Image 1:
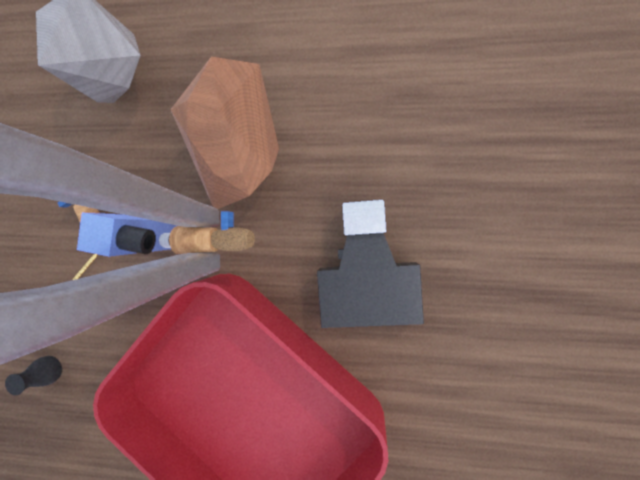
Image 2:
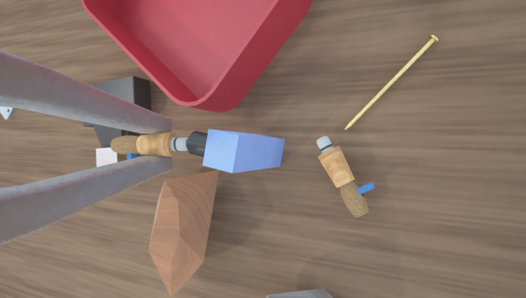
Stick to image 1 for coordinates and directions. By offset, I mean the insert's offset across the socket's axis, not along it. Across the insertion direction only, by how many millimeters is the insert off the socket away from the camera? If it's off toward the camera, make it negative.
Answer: +2.7 mm
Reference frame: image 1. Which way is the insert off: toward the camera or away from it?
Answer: Away from the camera, 2.7 mm.
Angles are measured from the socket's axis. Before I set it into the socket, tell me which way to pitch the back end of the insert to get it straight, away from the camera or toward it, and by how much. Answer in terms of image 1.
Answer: Away from the camera by 10°
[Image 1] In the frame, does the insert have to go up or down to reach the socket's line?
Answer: It has to go down in the frame.
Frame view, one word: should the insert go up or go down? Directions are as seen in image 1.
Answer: down
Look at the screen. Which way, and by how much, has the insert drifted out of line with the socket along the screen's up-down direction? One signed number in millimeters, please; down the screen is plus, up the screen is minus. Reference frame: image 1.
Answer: -2.3 mm
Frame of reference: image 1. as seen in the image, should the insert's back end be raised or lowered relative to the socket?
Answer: it should be lowered.
